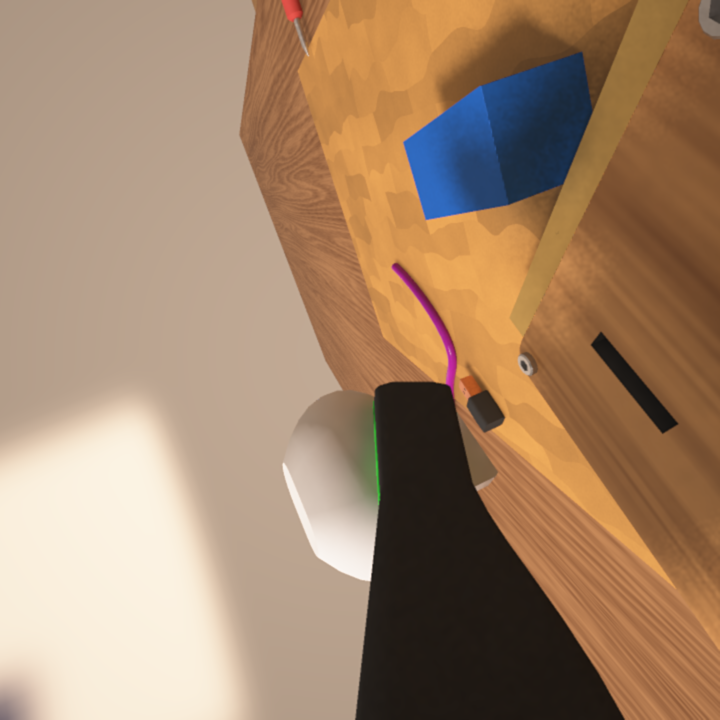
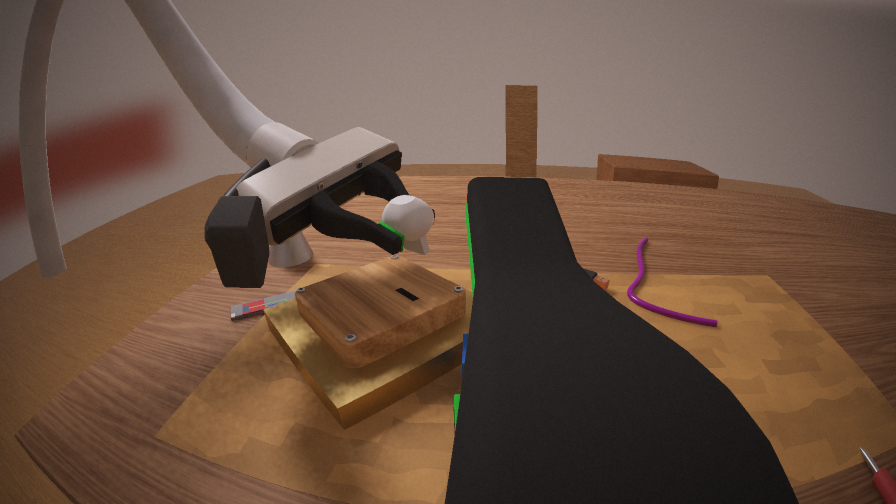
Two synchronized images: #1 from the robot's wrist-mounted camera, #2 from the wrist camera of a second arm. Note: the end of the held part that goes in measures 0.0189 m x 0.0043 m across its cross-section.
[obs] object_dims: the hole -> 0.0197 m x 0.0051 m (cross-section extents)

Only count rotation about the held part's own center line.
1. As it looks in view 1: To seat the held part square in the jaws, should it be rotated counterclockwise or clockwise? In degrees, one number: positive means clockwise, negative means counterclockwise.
-9

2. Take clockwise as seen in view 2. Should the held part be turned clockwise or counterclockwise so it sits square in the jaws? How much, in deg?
counterclockwise, 9°

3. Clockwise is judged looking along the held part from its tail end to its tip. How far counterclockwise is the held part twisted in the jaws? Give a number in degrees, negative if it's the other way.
-9

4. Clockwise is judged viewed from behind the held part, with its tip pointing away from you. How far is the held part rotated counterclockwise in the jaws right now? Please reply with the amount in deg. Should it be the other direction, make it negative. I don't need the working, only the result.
-9
